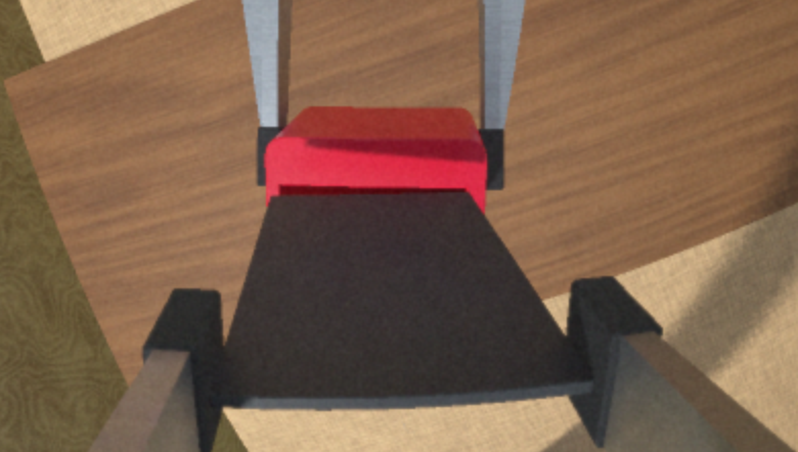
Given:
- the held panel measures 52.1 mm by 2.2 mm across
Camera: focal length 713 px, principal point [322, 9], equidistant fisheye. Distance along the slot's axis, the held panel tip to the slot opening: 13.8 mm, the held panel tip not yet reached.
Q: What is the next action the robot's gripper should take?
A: Swing the held panel's back end 7 degrees left, pivoting on its tip. Shift the held panel 2.7 mm to the far side. Then guide it straight in.
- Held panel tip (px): [370, 198]
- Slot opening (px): [372, 192]
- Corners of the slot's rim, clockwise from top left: [279, 184], [466, 188], [466, 199], [279, 195]
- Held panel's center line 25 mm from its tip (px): [376, 229]
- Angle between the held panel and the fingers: 0 degrees
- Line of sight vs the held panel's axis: 17 degrees
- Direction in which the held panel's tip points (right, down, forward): [0.02, -0.03, 1.00]
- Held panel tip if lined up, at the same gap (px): [368, 207]
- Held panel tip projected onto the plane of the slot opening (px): [374, 183]
